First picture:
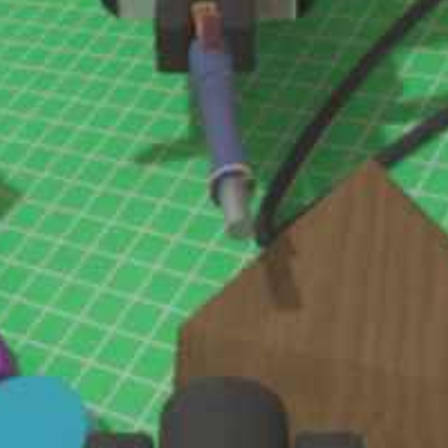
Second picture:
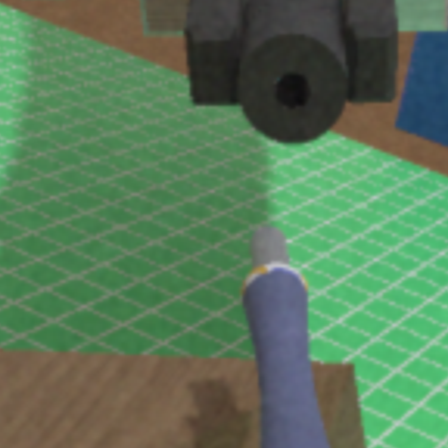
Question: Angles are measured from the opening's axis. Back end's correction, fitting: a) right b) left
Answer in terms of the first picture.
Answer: a
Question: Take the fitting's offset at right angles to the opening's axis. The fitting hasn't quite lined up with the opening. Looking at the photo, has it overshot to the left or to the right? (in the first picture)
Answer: It has overshot to the right.
